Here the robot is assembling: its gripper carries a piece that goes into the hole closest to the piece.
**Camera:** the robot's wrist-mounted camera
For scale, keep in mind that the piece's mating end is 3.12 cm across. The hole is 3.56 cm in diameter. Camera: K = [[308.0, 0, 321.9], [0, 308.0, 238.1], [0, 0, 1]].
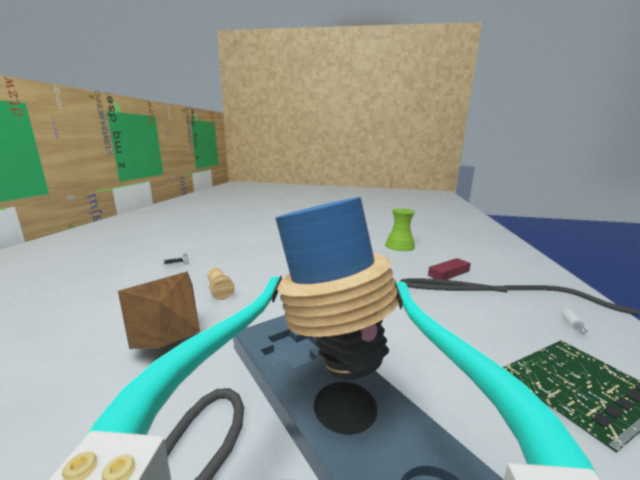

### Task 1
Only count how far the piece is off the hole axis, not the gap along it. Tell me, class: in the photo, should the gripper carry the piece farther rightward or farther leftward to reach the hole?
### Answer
It should carry it farther leftward.
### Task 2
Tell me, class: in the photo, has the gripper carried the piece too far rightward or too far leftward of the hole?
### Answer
It has carried it too far rightward.
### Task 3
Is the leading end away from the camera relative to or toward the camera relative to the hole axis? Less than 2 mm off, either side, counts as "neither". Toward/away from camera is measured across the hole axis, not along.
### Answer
neither
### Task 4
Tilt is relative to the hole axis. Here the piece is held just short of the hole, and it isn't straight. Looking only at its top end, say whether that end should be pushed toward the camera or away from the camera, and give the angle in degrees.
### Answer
Toward the camera, 8°
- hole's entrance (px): (345, 405)
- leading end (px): (354, 361)
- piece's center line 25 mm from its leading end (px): (344, 317)
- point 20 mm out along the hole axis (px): (347, 376)
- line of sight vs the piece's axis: 60°
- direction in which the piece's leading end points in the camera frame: [0.23, 0.96, 0.14]
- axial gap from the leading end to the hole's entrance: 30.1 mm
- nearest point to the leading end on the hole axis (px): (347, 361)
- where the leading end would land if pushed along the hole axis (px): (352, 406)
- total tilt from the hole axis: 18°
